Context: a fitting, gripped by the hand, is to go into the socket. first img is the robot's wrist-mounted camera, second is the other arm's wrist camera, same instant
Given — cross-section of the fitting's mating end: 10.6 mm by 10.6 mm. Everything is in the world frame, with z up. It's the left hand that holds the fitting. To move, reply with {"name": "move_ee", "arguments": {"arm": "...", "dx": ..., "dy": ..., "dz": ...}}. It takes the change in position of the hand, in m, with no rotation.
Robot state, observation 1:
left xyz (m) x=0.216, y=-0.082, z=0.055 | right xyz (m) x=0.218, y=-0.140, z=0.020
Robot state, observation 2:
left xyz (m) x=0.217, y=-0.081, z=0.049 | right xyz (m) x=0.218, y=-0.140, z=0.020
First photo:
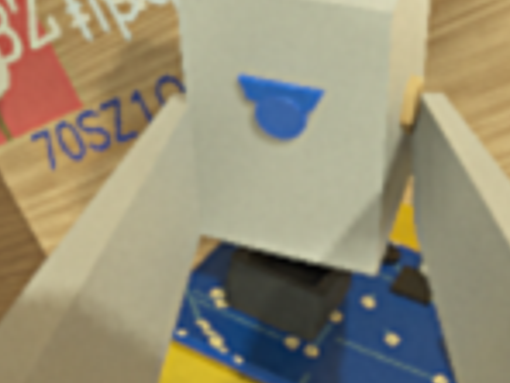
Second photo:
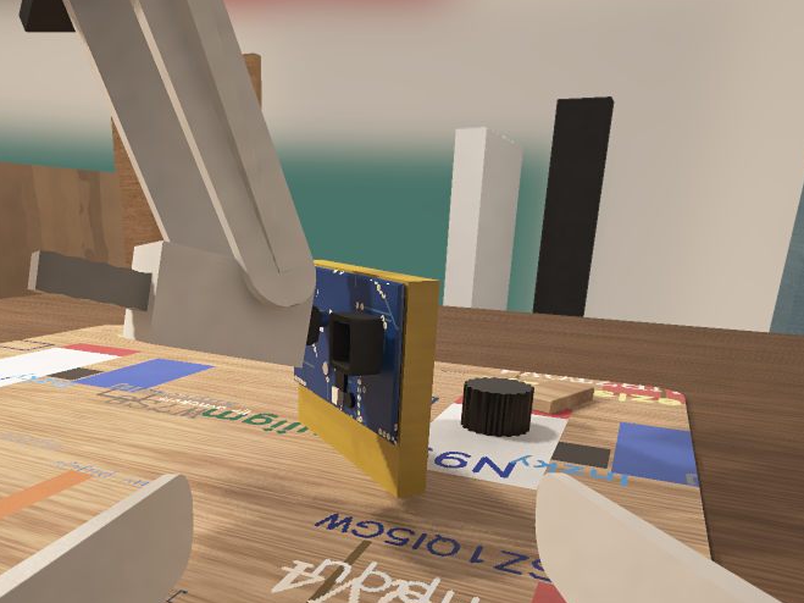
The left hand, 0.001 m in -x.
{"name": "move_ee", "arguments": {"arm": "left", "dx": -0.001, "dy": 0.000, "dz": 0.000}}
